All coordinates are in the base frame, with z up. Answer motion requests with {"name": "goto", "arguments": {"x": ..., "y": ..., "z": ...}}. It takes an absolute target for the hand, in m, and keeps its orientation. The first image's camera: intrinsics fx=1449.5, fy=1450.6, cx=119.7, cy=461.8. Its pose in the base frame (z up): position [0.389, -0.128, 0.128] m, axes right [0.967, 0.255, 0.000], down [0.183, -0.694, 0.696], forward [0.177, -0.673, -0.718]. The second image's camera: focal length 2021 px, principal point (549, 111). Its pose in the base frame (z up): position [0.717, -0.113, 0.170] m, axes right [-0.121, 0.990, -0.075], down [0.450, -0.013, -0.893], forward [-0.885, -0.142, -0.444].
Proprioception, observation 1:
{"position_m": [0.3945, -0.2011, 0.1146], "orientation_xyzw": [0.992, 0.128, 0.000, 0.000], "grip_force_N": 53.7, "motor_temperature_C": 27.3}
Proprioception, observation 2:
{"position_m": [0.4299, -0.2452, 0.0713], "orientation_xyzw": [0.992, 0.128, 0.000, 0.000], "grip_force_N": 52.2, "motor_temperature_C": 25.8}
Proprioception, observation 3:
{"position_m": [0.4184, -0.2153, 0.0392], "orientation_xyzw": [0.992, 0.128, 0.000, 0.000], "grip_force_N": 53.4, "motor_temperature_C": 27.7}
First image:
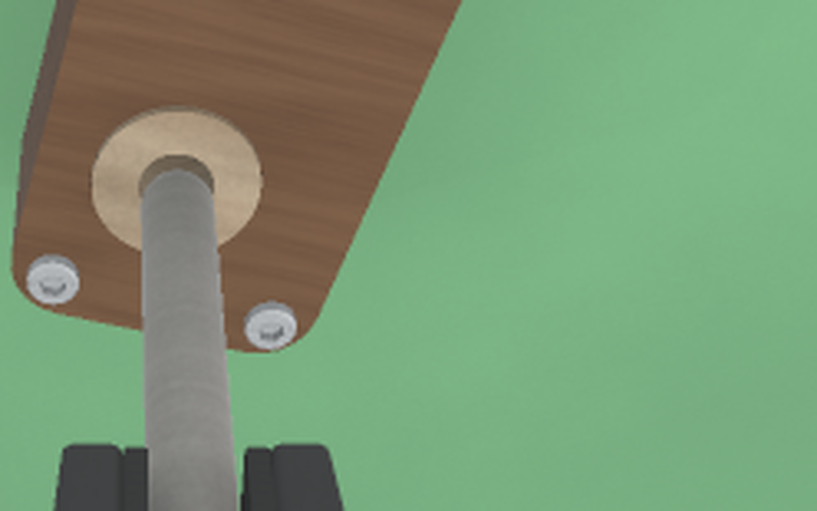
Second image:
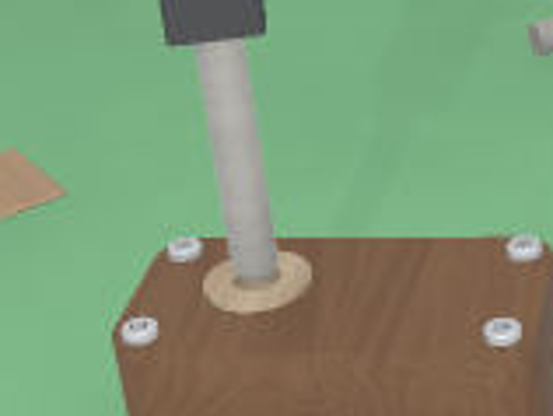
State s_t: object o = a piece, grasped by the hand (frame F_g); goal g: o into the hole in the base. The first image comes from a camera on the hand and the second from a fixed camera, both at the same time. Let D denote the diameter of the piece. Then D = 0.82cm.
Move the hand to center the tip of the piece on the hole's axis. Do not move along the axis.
{"name": "goto", "arguments": {"x": 0.4184, "y": -0.2153, "z": 0.0392}}
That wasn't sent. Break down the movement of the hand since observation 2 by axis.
[-0.0115, 0.0299, -0.0321]
